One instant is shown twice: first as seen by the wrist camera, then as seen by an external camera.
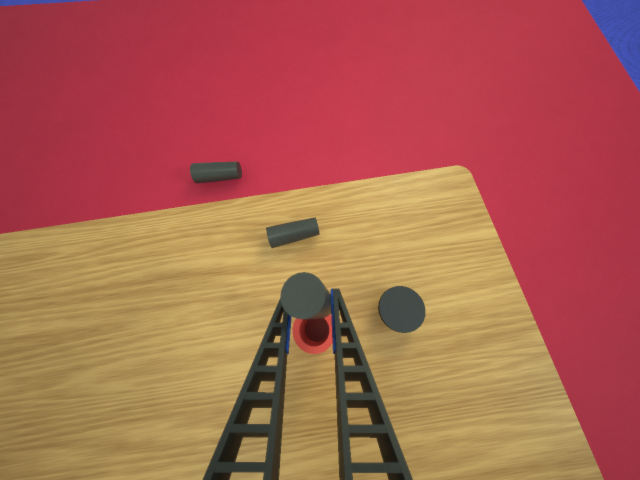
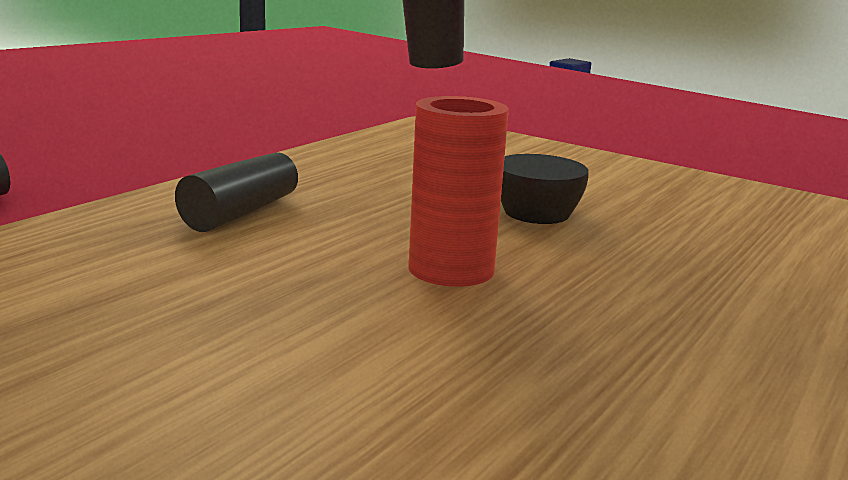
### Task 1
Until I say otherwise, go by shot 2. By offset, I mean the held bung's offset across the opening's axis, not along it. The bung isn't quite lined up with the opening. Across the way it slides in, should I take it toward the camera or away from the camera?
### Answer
toward

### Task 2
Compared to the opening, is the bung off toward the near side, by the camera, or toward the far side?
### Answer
Toward the far side, 10.7 mm.

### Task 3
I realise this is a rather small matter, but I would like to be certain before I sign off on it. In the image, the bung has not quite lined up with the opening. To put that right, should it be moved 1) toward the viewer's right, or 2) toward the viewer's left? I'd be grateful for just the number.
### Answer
1

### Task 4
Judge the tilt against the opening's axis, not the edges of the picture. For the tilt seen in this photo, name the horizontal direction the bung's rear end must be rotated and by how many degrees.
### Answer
Right, 6°

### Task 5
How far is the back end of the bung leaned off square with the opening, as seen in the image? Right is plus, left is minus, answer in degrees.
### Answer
-6°

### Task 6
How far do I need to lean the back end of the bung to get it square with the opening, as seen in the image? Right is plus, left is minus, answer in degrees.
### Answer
6°

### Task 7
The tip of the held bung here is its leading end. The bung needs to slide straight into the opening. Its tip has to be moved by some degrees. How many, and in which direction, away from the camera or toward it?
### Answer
6 degrees, toward the camera.
